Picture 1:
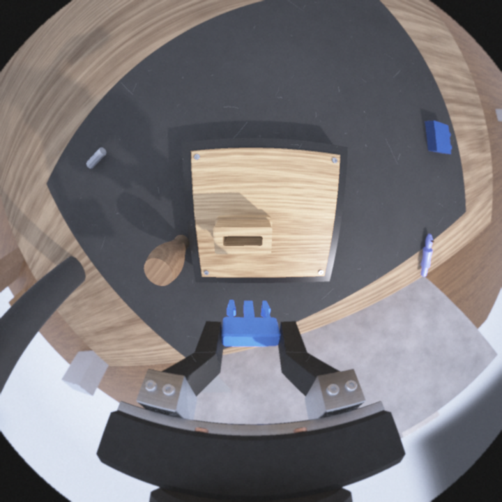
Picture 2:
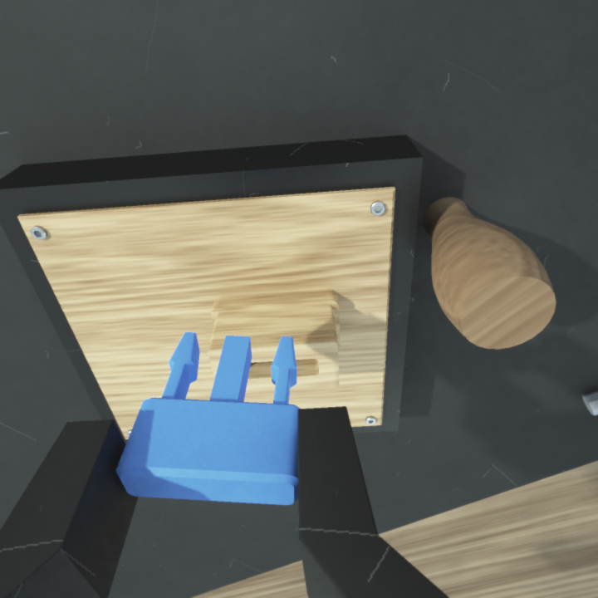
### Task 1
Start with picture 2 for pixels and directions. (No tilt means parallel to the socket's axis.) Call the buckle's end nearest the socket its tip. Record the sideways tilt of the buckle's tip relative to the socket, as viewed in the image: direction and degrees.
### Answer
Right, 3°
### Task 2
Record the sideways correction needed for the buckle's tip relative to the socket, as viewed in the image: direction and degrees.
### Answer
Left, 3°
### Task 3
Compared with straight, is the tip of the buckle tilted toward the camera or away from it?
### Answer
The tip is tilted 5° toward the camera.
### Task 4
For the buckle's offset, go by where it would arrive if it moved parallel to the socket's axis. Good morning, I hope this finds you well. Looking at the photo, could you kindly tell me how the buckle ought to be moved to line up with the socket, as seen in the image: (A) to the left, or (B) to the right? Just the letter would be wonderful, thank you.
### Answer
B
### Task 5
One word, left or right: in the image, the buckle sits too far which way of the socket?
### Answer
left
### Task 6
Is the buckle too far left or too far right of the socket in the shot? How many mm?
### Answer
Left, 10 mm
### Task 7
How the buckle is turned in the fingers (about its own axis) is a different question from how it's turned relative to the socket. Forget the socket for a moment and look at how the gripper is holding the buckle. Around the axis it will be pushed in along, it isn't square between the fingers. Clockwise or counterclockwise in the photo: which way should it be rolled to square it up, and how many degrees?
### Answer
counterclockwise, 5 degrees
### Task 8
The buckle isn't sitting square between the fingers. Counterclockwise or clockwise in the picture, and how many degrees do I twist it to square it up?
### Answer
Counterclockwise, 5°
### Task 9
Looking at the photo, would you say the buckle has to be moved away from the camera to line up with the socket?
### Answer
Yes
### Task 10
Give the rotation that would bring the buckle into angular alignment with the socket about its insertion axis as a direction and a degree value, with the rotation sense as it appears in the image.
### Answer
anticlockwise 5 deg
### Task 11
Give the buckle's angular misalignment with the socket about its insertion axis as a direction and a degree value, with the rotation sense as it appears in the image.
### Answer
clockwise 5 deg
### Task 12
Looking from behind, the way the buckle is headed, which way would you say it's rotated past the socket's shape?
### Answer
Clockwise.
